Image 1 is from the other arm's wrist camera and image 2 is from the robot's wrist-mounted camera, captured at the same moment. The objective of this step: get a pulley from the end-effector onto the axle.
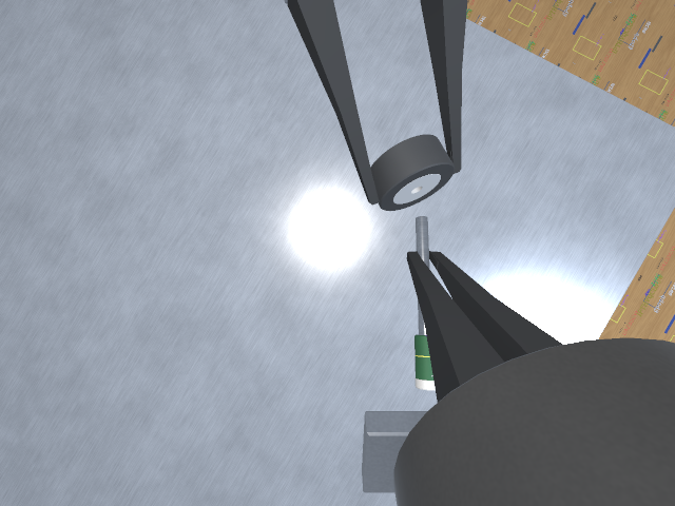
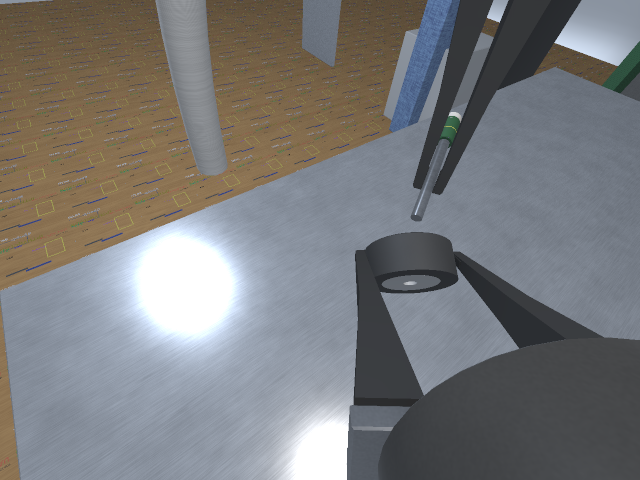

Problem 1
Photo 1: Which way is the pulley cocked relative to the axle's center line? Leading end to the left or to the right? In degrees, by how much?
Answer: Right, 24 deg
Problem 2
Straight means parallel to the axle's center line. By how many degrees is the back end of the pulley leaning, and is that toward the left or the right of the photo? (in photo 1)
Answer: 24°, toward the left.
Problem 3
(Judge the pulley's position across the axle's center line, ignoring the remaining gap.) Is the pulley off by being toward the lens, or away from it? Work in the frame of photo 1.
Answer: Away from the lens, 3.7 mm.
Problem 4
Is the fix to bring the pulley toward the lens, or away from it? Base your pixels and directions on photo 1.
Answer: Toward the lens, 3.7 mm.
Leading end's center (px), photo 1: x=416, y=189
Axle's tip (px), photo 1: x=421, y=218
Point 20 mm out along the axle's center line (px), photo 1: x=420, y=189
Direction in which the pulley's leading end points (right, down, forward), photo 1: [0.36, 0.89, -0.28]
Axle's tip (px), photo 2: x=416, y=218
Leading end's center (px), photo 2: x=406, y=249
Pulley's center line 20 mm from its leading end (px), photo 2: x=410, y=280
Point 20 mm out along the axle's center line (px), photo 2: x=406, y=244
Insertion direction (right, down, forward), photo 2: [0.42, -0.82, 0.38]
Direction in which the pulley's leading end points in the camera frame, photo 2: [0.02, -0.91, 0.41]
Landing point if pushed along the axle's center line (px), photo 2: x=416, y=222
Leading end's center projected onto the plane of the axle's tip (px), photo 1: x=417, y=220
